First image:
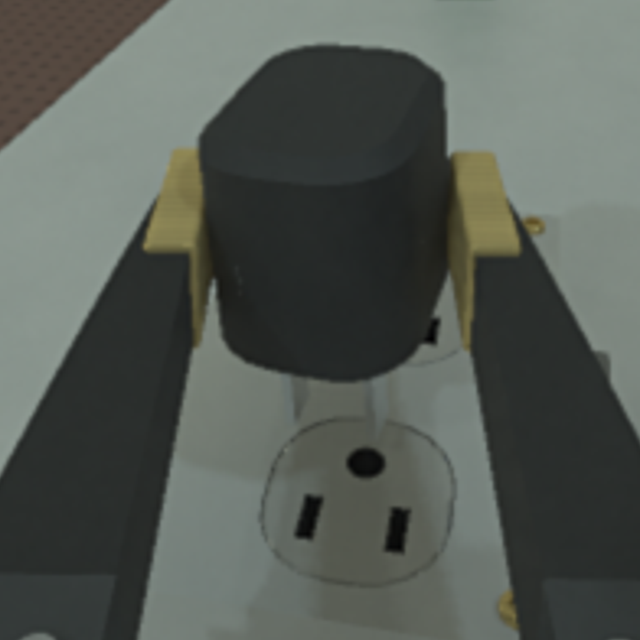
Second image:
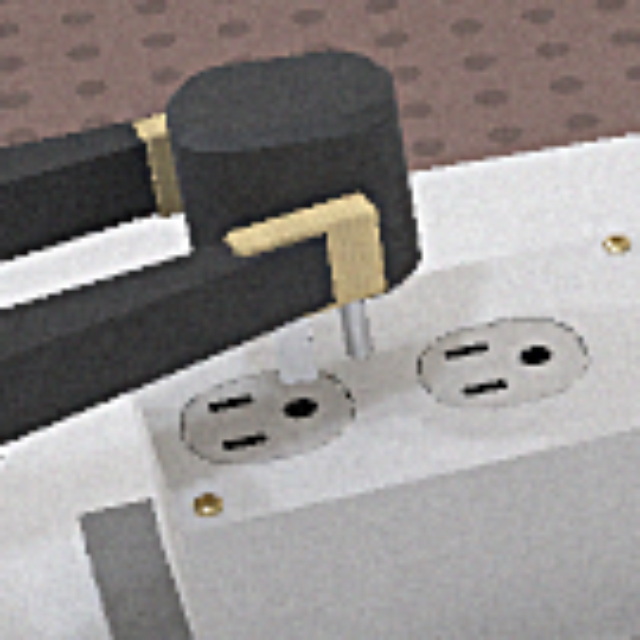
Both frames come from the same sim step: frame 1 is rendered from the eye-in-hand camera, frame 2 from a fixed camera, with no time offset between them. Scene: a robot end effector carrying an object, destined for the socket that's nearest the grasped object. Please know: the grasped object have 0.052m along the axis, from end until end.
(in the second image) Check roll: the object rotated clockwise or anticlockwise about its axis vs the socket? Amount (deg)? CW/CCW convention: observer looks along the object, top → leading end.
clockwise, 7°
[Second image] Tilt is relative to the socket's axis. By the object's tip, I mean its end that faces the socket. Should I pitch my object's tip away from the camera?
Yes.
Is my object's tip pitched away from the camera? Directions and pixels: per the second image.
No.
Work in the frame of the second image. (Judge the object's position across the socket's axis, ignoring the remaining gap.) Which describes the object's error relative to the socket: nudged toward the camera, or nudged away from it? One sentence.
It's nudged away from the camera.
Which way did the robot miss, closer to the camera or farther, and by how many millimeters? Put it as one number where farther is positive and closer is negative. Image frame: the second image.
+5 mm
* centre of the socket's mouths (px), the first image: (359, 494)
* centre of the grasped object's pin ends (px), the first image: (348, 395)
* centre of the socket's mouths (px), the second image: (267, 416)
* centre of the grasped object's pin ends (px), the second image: (327, 358)
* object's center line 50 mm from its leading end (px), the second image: (280, 102)
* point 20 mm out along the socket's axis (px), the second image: (249, 320)
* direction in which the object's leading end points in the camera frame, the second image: [0.04, 0.81, 0.59]
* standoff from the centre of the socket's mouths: 6 mm
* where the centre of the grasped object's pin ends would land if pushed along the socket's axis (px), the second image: (332, 389)
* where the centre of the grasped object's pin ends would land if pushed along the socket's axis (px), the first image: (348, 427)
